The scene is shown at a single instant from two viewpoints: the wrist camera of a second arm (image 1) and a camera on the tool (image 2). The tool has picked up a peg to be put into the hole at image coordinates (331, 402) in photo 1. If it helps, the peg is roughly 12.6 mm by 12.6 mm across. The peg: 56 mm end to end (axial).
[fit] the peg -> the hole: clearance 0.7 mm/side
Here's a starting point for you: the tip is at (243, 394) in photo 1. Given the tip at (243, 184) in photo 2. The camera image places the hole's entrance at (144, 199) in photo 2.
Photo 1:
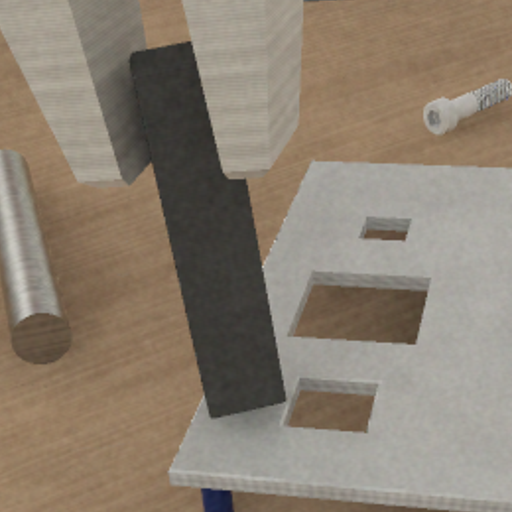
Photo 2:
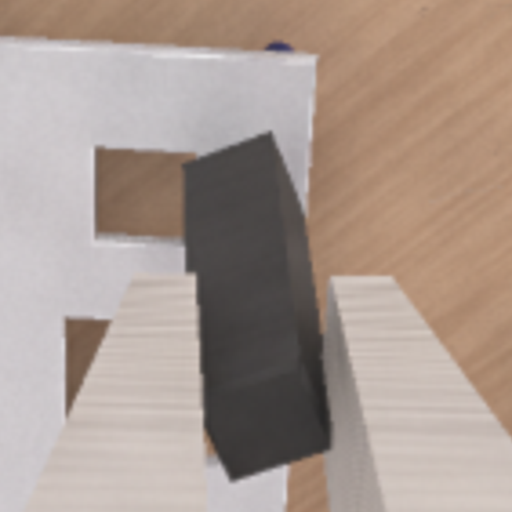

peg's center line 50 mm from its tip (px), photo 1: (182, 94)
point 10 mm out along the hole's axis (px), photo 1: (328, 353)
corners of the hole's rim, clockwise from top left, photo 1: (299, 375), (378, 381), (365, 431), (281, 424)
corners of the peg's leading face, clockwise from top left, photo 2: (189, 163), (267, 134), (296, 204), (219, 231)
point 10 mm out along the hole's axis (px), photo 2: (136, 228)
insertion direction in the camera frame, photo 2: [0.09, -0.51, 0.86]
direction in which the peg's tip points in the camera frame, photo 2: [-0.01, -0.58, 0.82]
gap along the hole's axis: 3.9 mm
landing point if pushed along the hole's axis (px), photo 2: (245, 173)
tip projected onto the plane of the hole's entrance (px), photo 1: (245, 413)
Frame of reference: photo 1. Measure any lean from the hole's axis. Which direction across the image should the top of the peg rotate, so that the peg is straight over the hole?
Right
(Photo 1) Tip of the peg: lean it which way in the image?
Left
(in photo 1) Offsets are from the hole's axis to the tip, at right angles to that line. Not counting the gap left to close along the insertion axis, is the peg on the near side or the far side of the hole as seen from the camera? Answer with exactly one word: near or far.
near
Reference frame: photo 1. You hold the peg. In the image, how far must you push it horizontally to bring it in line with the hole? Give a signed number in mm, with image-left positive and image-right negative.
-14.5 mm
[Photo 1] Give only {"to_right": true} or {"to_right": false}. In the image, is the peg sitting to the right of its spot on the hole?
{"to_right": false}
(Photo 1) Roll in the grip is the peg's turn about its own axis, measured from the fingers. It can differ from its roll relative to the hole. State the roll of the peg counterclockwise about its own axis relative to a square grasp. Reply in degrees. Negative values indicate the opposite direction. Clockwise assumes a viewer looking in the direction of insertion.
23.3
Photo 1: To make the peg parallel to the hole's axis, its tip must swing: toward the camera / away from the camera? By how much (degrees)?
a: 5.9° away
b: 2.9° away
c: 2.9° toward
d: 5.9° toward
a
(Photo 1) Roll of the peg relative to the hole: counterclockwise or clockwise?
counterclockwise
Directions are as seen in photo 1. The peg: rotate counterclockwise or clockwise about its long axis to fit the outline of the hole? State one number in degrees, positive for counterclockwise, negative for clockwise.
-23.3
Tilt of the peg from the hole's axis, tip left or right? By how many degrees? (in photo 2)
left, 6.8°
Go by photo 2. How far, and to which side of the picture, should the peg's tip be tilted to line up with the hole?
6.8° to the right
